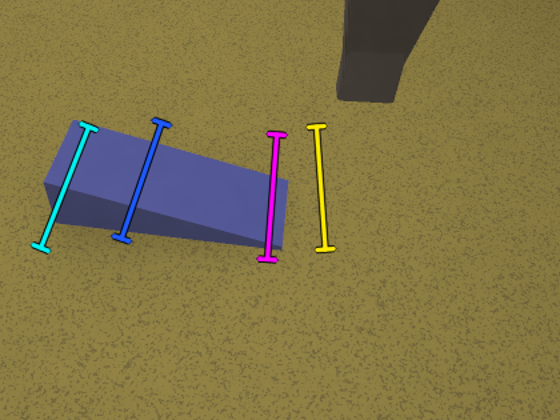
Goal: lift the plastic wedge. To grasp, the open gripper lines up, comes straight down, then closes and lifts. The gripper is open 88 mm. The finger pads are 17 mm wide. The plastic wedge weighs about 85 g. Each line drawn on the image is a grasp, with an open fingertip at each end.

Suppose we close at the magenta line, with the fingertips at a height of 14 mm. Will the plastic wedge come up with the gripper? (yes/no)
no
